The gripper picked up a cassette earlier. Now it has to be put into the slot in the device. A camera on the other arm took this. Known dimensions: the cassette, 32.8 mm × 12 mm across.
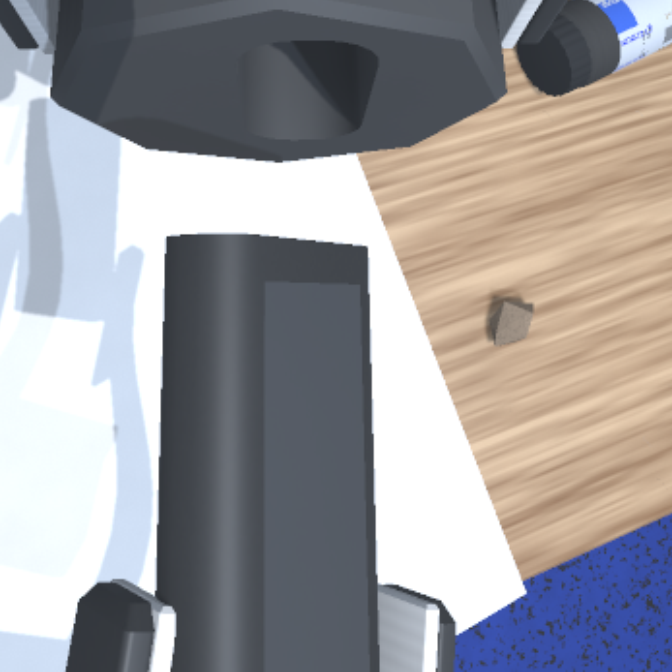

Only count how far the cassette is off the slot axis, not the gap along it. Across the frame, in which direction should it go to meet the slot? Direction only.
right
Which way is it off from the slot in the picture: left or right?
Left
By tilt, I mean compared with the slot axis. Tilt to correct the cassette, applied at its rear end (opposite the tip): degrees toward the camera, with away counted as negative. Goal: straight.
6°
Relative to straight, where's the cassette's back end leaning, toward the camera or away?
It's leaning away from the camera.
